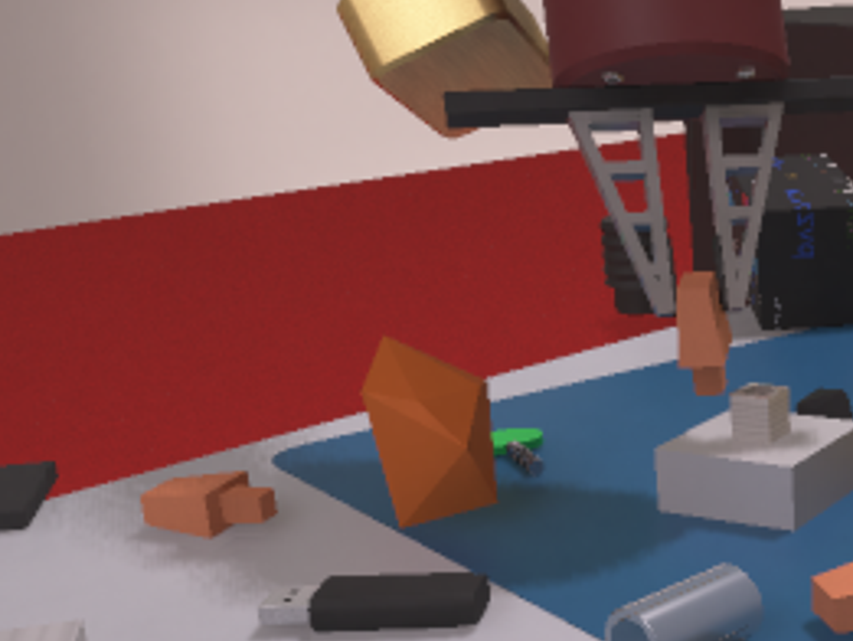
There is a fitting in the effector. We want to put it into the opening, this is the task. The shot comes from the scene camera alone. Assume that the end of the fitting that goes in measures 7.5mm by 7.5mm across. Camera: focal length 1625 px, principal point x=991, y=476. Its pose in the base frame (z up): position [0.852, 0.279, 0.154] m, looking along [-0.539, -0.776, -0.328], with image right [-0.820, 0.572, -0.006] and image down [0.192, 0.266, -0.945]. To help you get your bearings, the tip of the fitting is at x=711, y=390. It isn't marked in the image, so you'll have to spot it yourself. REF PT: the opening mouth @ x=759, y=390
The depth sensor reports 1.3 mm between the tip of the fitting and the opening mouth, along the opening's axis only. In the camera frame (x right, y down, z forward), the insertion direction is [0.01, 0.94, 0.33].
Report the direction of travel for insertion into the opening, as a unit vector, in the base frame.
[0.00, 0.00, -1.00]
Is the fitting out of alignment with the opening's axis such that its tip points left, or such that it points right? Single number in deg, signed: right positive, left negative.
+4.1
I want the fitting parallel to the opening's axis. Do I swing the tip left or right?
left
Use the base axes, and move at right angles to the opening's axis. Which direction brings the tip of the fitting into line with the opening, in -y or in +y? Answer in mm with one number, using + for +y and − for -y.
+3.6
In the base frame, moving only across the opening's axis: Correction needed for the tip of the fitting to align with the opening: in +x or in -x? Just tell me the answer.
-x
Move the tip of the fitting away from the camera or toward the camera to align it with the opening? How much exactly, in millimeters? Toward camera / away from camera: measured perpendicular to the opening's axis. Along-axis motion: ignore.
Hard to tell from this view: somewhere between 1.0 mm toward and 13.0 mm away. A closer look or another angle would help.
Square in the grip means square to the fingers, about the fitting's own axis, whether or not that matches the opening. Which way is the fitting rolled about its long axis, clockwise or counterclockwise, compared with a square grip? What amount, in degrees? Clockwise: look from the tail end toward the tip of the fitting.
Hard to tell from this view: probably between 34.0° clockwise and 20.0° counterclockwise. I'd look again from closer, or from another side.
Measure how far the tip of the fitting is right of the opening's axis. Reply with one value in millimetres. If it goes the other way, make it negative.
-12.8
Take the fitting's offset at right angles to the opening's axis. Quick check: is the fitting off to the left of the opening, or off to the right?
It's off to the left.
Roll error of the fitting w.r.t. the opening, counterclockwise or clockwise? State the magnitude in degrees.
Hard to tell from this view: somewhere between 1.0° clockwise and 53.0° counterclockwise. I'd look again from closer, or from another side.
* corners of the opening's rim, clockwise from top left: x=738, y=392, x=753, y=384, x=779, y=387, x=764, y=395
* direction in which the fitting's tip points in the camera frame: [0.06, 0.90, 0.44]
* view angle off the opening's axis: 74.1°
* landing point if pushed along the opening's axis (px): x=711, y=394
